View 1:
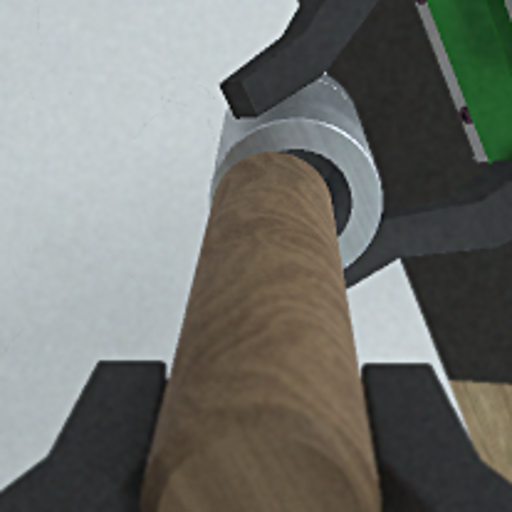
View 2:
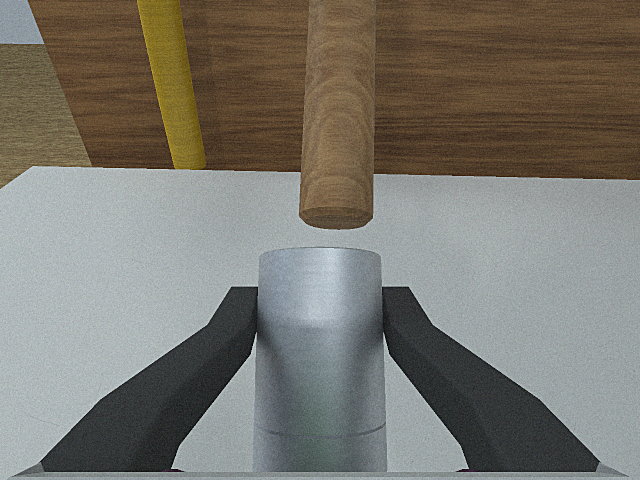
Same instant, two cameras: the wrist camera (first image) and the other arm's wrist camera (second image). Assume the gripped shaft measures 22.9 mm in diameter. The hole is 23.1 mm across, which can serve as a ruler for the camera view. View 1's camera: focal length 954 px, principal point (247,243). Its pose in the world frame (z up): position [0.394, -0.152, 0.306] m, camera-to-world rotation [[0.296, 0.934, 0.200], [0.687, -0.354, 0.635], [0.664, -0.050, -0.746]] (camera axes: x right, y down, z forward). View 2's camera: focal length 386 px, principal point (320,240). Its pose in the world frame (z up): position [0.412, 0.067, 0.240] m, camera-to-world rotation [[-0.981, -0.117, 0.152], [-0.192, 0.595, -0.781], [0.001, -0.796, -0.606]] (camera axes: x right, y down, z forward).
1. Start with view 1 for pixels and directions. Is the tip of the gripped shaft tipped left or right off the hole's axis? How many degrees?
0°

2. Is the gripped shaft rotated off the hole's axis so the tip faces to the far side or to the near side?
far side

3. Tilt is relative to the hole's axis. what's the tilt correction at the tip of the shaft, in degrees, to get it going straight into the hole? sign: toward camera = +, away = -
+2°

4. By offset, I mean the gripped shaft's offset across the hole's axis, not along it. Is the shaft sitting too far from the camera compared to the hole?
No

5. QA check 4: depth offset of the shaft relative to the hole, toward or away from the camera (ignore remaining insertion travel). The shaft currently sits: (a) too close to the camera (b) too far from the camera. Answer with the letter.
a

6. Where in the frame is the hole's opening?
(295,204)

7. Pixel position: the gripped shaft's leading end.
(272,207)

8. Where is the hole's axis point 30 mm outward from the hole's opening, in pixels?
(299,259)

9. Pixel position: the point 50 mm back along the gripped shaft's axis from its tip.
(268,310)

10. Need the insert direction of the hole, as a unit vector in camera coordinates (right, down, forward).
[0.03, -0.36, 0.93]

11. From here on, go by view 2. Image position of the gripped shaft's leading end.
(335,222)

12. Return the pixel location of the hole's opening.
(320,257)

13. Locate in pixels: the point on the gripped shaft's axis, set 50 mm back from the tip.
(340,76)

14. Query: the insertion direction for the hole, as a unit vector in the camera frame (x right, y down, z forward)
[0.00, 0.98, -0.20]

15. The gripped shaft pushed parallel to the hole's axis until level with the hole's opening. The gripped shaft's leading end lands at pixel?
(335,258)

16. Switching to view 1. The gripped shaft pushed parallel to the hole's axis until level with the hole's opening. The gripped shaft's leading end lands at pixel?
(272,189)

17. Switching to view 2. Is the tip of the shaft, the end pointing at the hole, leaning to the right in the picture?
No

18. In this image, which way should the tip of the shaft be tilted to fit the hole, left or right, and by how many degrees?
Right, 2 degrees
